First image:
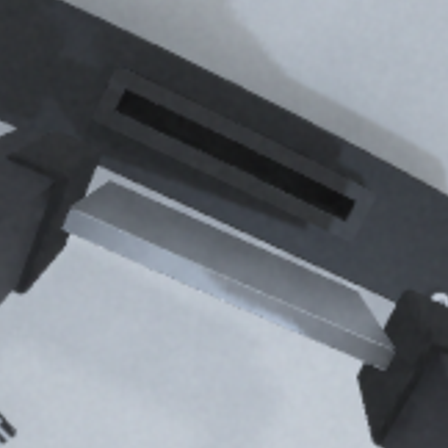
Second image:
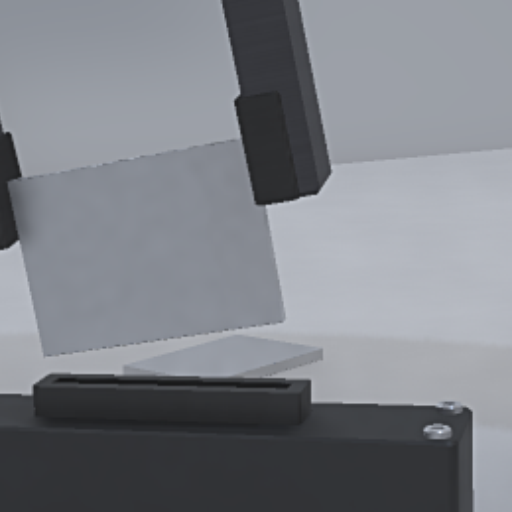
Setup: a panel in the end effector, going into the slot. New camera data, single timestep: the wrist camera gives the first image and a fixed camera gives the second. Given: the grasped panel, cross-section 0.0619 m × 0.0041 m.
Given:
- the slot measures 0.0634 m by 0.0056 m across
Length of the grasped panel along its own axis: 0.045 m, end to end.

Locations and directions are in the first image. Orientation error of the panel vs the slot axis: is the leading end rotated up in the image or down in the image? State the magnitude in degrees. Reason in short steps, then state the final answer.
Leading end at [231, 244]
30 mm back along its center line: [231, 273]
If it were straight, that would be at [252, 284]
The difference has a component of 11.8 px up in the image
At about 5.06 px/mm, that's 11.8 / 5.06 = 2.3 mm
Its tail end leans asin(2.3 / 30) = 4° that way, so its leading end points down in the image
Answer: 4° down
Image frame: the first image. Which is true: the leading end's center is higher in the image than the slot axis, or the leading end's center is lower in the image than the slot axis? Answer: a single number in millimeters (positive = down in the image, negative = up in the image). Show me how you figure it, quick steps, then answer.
Leading end at [231, 244], slot at [239, 156]
Gap along the axis ≈ 15.8 mm
Pushed straight in, it lands at [223, 228]
Its miss has a component of 70.5 px down in the image
Scale that way ≈ 4.03 px/mm
Offset = 70.5 / 4.03 = 17.5 mm
Answer: 17.5
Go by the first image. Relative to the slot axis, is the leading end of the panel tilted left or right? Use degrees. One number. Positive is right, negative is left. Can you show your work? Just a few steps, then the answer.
Leading end at [231, 244]
30 mm back along its center line: [231, 273]
If it were straight, that would be at [252, 284]
The difference has a component of 19.9 px left
At about 5.25 px/mm, that's 19.9 / 5.25 = 3.8 mm
Its tail end leans asin(3.8 / 30) = 7° that way, so its leading end points right
Answer: 7
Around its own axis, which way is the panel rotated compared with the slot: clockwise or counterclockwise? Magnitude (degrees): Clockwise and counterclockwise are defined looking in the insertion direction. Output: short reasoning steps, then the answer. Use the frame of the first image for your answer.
Across its leading end, its midline runs from [106, 188] to [353, 298]
Matched to the slot, that would run from [108, 184] to [351, 302]
So it's rolled about 2° counterclockwise
Answer: 2° counterclockwise
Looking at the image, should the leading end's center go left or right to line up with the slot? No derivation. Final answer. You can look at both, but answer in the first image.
Right
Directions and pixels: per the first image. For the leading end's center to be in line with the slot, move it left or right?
Right
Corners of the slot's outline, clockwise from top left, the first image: [125, 89], [356, 201], [345, 221], [115, 110]
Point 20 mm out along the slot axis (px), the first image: [252, 170]
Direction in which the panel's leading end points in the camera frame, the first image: [-0.05, -0.20, 0.98]
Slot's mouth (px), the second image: [169, 382]
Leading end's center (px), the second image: [162, 338]
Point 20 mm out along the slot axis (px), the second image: [165, 307]
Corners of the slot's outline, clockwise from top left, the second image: [51, 382], [59, 377], [291, 382], [286, 388]
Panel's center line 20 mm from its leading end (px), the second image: [147, 259]
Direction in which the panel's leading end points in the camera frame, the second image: [0.19, 0.97, 0.17]
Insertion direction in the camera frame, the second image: [0.06, 0.97, 0.23]
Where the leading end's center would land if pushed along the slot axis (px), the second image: [165, 400]
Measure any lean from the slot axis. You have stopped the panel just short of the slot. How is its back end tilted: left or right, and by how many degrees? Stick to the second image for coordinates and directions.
Left, 8°
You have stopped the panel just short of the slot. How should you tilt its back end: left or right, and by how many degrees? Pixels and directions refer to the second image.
Right, 8°
